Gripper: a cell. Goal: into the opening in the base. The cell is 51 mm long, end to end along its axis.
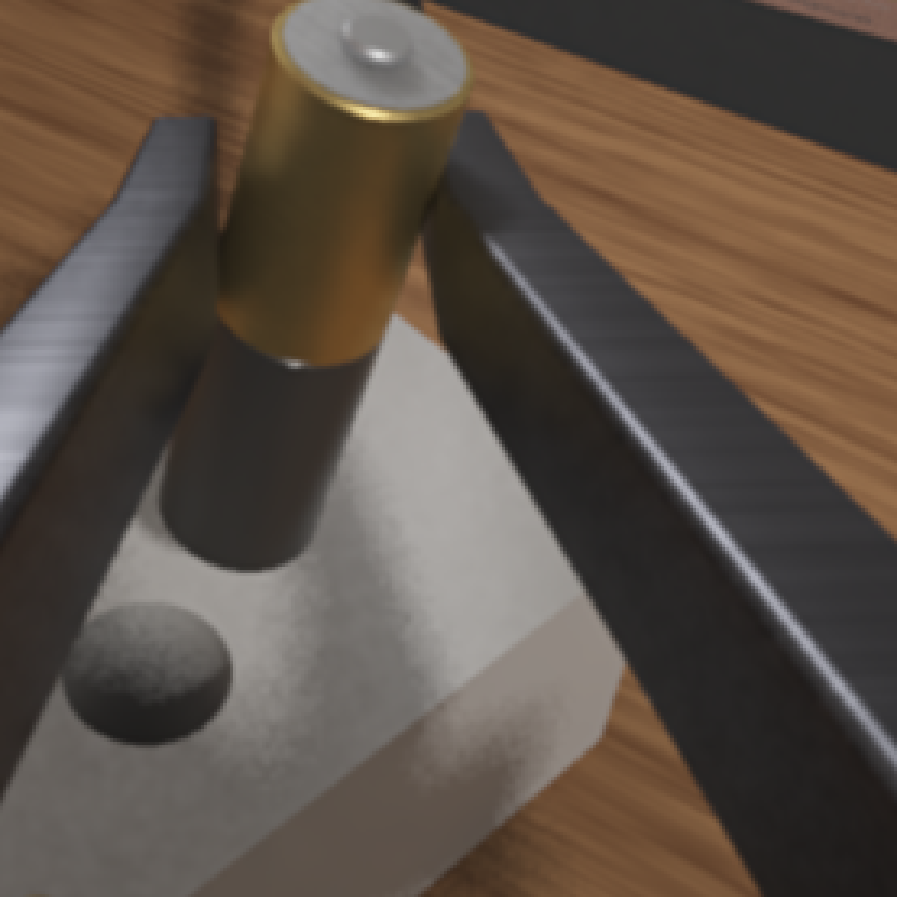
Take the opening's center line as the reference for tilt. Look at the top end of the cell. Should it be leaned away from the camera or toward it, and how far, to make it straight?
Away from the camera, 3 degrees
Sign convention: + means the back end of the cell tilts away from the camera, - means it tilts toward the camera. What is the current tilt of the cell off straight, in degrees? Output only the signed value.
-3
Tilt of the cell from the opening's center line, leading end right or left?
Left
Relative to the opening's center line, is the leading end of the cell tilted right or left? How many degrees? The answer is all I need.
7 degrees left
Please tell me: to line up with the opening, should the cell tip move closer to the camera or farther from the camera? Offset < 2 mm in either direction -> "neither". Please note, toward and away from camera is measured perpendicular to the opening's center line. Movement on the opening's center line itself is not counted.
Closer
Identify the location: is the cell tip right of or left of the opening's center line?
Right
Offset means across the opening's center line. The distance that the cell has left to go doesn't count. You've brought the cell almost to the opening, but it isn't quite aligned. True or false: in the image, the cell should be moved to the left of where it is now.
True
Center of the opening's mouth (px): (147, 671)
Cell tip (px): (237, 507)
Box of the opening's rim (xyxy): [61, 601, 233, 746]
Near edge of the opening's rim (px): (140, 746)
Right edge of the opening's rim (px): (233, 675)
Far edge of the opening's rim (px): (154, 601)
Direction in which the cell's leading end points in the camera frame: [-0.22, 0.76, 0.62]
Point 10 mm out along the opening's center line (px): (150, 599)
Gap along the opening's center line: 17 mm
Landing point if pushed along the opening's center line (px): (226, 630)
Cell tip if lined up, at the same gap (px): (153, 547)
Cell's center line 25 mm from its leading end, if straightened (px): (257, 291)
